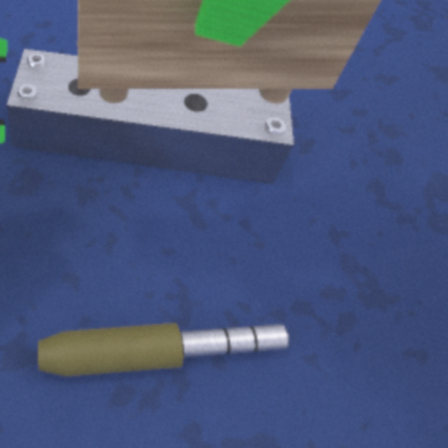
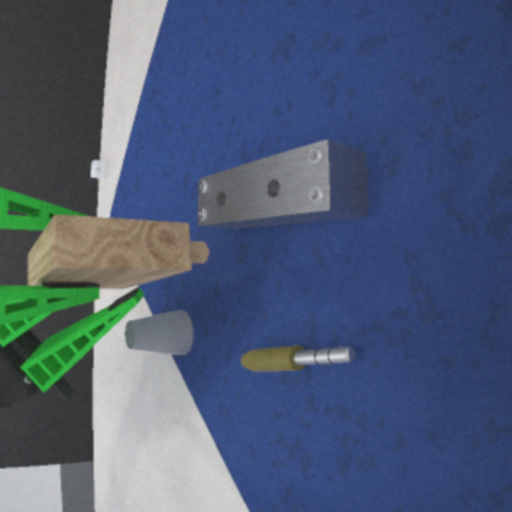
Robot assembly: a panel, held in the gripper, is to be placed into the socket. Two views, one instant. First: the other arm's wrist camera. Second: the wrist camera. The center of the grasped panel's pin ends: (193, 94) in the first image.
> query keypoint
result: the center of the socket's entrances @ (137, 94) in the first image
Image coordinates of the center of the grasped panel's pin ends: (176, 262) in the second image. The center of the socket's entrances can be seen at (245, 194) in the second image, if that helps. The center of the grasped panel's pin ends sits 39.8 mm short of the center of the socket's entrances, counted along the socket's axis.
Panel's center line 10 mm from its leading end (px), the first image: (200, 65)
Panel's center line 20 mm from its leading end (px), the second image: (124, 260)
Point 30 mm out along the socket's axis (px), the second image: (186, 185)
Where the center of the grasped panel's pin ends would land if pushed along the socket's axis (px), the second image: (262, 265)
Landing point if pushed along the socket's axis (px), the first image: (170, 181)

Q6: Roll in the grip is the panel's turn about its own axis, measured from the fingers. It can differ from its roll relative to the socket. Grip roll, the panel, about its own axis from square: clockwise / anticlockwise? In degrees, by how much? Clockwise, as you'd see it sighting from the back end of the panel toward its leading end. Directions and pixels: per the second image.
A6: Anticlockwise, 10°

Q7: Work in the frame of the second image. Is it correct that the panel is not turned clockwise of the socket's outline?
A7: Yes

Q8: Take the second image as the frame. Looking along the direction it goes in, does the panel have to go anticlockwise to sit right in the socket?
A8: No

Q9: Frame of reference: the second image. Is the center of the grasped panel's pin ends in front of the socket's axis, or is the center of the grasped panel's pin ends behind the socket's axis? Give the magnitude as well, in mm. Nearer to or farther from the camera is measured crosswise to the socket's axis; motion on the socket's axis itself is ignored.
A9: In front, 16.4 mm

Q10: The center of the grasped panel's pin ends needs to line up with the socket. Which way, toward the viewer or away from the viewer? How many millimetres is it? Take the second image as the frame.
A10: Away, 16.4 mm

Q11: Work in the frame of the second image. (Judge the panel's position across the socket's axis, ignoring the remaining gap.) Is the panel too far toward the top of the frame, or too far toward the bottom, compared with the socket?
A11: Too far toward the bottom

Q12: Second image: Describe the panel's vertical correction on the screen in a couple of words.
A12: Move it up
